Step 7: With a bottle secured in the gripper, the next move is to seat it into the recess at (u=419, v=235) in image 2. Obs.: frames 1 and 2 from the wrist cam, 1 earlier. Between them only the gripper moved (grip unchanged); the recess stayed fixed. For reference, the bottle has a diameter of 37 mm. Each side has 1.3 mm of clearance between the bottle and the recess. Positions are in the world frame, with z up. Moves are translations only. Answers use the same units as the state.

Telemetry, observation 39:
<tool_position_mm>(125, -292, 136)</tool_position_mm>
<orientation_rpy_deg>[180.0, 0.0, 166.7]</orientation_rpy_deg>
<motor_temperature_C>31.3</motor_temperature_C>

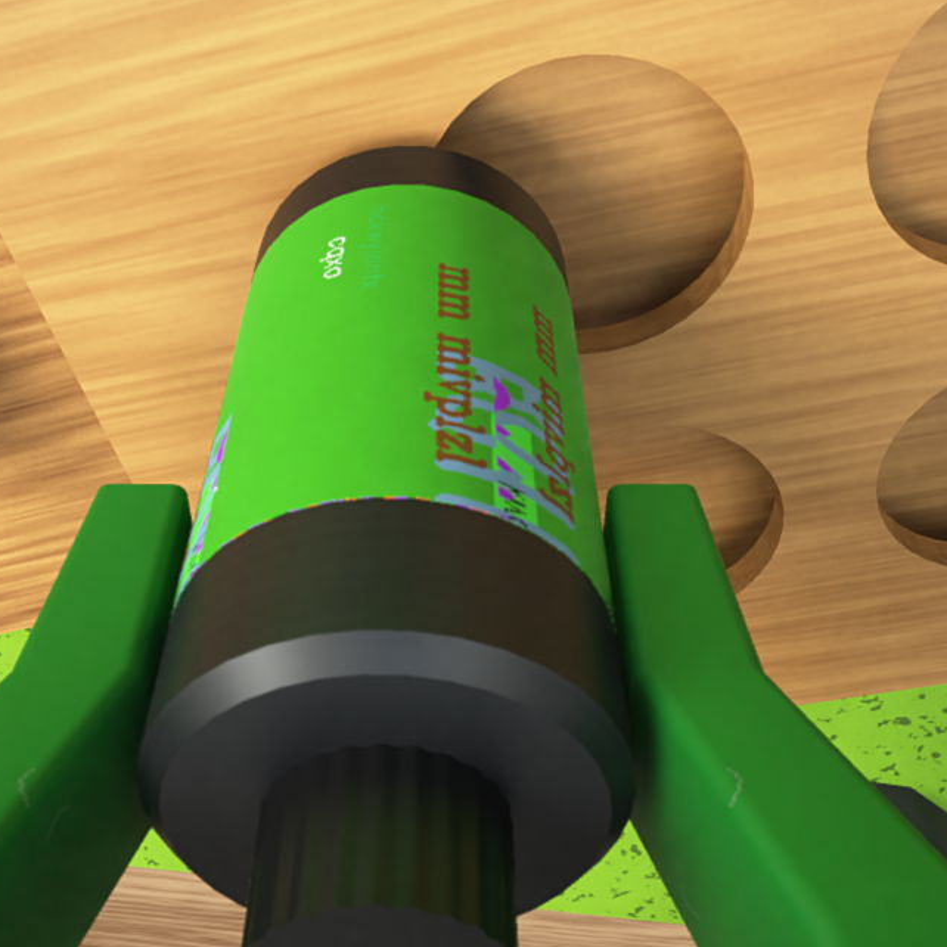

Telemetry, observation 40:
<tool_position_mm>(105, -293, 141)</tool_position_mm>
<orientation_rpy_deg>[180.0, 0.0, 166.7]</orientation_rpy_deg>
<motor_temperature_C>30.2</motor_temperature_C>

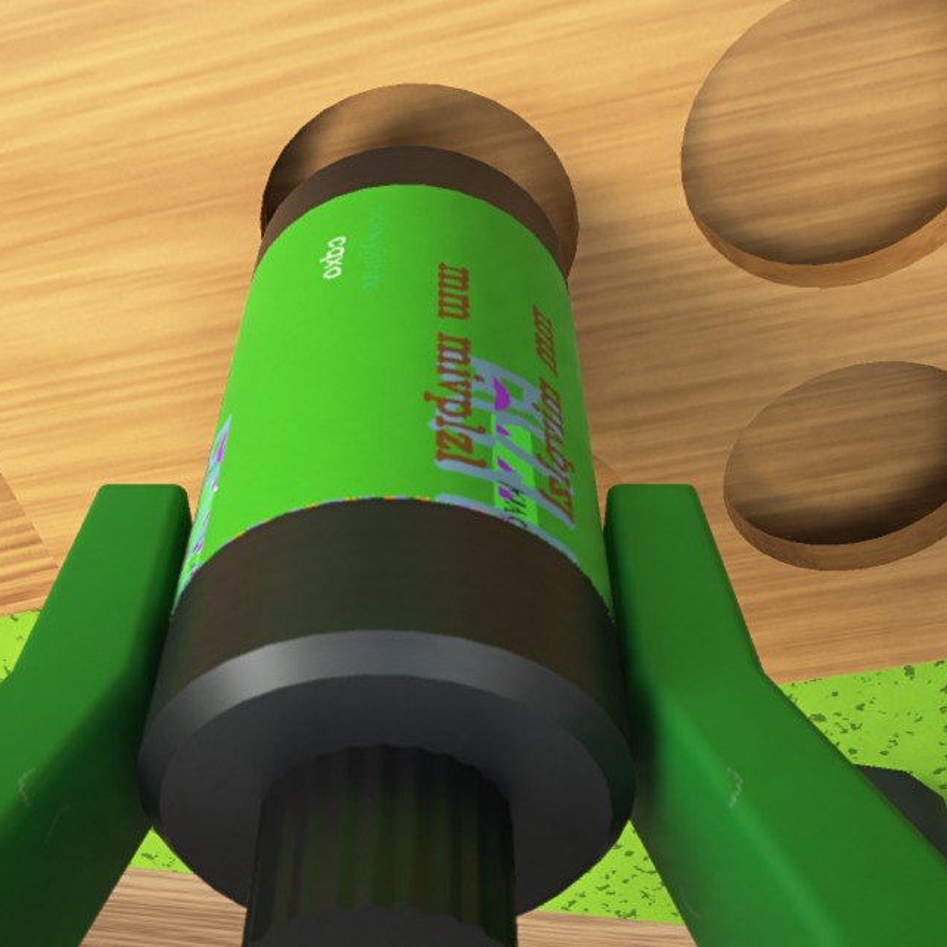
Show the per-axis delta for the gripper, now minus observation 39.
(-20, -1, 5)

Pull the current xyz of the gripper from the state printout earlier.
(105, -293, 141)
